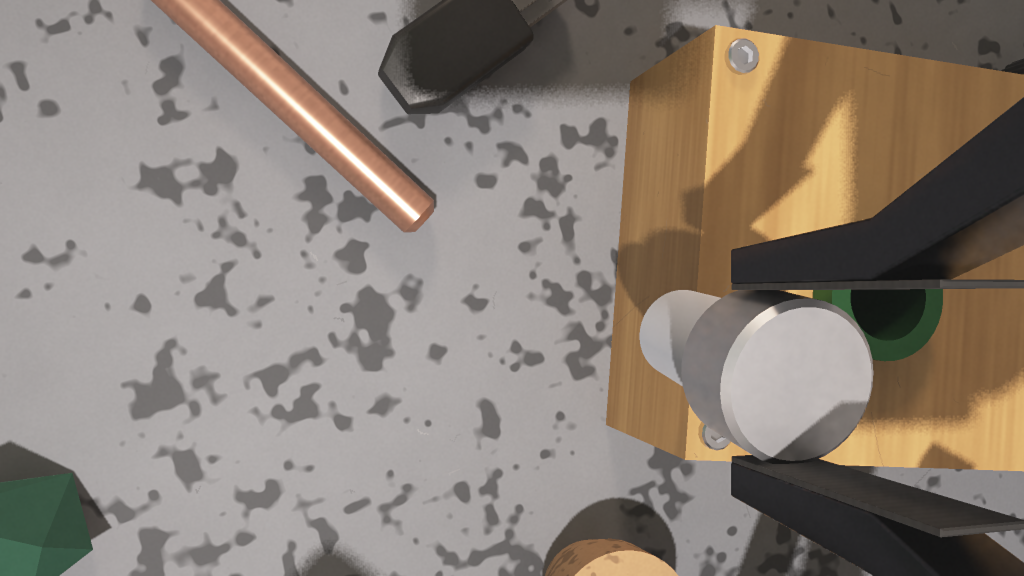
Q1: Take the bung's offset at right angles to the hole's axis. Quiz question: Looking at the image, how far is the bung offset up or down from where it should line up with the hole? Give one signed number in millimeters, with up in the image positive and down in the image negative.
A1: -8.2 mm

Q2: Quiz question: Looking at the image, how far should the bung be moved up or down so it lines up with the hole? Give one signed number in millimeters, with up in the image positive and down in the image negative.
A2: +8.2 mm

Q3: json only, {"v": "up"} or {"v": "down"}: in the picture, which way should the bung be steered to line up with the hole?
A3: {"v": "up"}

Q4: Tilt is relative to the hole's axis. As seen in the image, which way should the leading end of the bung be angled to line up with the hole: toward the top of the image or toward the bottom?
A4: bottom

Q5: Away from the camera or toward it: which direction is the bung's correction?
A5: Away from the camera.

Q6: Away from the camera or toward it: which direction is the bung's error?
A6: Toward the camera.

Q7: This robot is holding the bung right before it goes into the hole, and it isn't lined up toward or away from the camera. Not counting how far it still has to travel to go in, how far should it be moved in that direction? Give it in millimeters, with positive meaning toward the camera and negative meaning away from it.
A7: -44.1 mm
